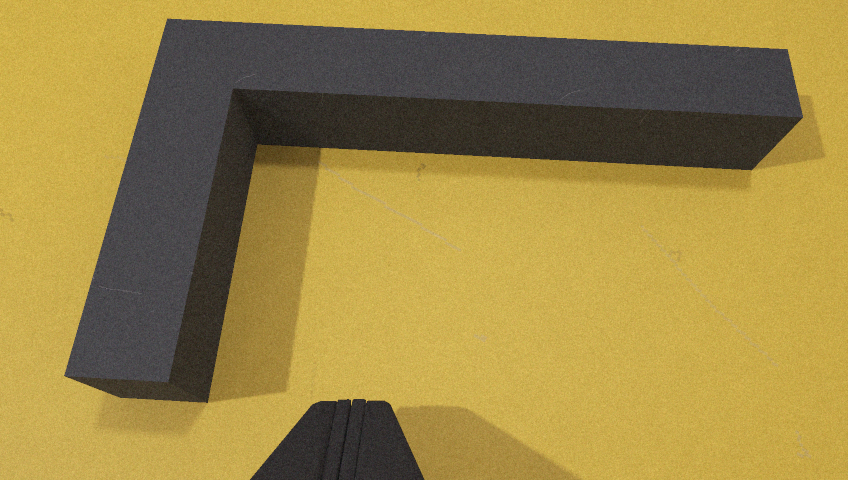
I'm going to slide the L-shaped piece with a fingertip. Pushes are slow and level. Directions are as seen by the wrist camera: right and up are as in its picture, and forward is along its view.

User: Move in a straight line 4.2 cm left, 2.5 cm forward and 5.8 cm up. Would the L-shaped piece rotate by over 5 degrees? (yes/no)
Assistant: yes

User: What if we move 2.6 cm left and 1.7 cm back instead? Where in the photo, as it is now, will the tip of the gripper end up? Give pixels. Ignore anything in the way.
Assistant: (131, 449)

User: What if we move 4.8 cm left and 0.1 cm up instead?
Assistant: (39, 403)
